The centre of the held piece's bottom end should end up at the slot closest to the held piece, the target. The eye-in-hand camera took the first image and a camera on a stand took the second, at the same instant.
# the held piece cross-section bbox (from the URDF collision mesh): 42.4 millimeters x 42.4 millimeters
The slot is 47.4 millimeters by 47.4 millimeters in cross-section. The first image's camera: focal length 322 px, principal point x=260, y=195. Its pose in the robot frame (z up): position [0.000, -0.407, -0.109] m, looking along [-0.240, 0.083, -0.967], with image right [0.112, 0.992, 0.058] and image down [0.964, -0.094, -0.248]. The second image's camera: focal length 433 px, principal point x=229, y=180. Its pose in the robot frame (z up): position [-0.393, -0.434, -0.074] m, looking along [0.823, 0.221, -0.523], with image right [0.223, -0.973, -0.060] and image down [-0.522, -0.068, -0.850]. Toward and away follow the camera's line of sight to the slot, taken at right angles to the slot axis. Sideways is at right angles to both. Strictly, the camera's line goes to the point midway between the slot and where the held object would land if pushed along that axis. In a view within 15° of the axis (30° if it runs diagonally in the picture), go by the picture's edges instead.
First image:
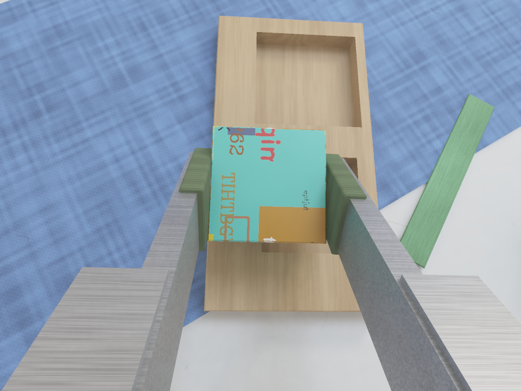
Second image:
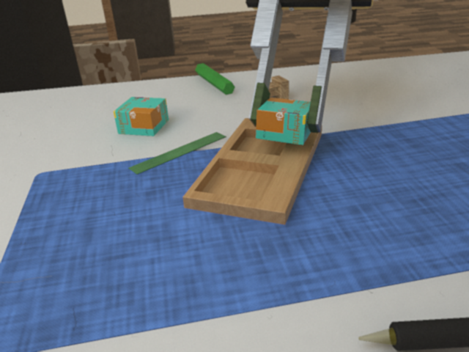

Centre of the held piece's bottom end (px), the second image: x=285, y=134
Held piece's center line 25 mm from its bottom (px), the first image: x=268, y=184
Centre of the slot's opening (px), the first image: x=311, y=202
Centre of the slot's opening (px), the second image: x=261, y=141
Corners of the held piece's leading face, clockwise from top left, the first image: x=220, y=147, x=312, y=150, x=311, y=242, x=216, y=240
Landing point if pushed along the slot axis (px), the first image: x=263, y=199
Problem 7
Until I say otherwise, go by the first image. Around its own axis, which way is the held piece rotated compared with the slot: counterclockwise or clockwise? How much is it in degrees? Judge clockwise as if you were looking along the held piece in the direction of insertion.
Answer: Clockwise, 1 degree
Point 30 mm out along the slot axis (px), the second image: x=260, y=111
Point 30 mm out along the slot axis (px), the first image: x=327, y=185
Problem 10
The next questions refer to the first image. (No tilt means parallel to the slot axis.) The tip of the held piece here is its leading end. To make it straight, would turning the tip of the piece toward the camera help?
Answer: Yes
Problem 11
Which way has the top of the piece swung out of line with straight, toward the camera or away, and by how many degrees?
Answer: Toward the camera, 6°
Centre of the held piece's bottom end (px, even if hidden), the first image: x=265, y=194
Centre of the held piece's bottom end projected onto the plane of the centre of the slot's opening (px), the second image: x=284, y=144
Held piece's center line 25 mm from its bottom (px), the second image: x=286, y=107
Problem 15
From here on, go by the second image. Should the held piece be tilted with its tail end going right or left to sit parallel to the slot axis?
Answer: Left
